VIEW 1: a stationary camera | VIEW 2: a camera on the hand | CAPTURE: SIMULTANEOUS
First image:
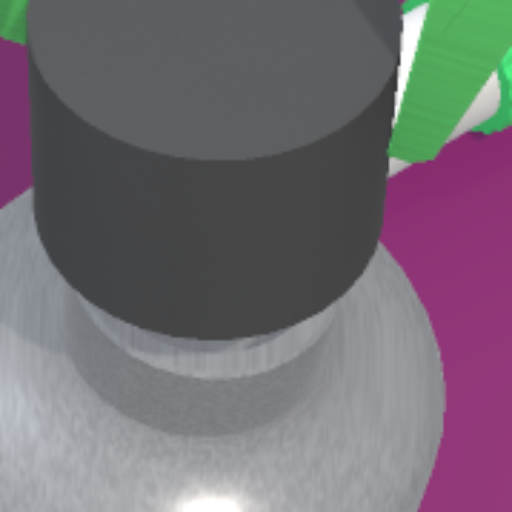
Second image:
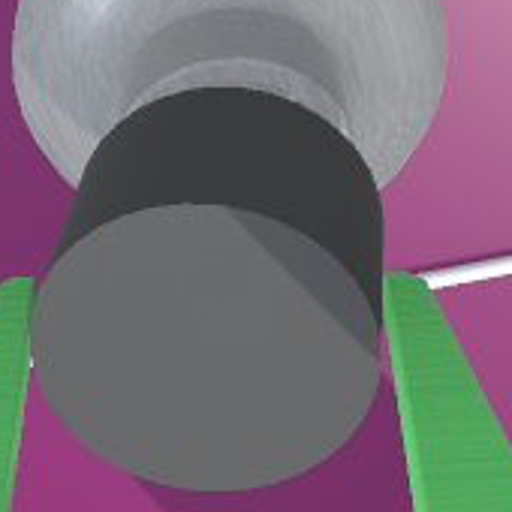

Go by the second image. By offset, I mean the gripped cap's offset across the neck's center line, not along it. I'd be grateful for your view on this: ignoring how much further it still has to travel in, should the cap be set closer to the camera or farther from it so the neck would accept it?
closer
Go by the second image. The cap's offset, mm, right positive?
-0.8 mm
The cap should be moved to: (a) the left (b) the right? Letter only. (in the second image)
b
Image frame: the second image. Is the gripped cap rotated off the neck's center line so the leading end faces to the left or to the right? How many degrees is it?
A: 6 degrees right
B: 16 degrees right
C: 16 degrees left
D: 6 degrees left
A
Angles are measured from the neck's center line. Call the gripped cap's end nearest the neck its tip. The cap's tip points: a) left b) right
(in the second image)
b
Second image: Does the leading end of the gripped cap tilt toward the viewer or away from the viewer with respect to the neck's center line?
Away
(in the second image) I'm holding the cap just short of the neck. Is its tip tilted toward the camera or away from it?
Away from the camera.
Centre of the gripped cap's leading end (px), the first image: [206, 201]
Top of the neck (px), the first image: [206, 252]
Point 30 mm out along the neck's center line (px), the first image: [241, 73]
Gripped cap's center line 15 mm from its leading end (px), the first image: [210, 95]
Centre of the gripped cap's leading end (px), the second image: [228, 224]
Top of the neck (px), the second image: [234, 166]
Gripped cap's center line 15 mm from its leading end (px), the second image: [214, 299]
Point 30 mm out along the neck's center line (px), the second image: [240, 335]
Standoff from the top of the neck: 9.9 mm
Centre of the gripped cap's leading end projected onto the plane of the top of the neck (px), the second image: [227, 173]
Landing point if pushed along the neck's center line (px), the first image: [196, 257]
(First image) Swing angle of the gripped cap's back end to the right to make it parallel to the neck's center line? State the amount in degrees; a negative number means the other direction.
6
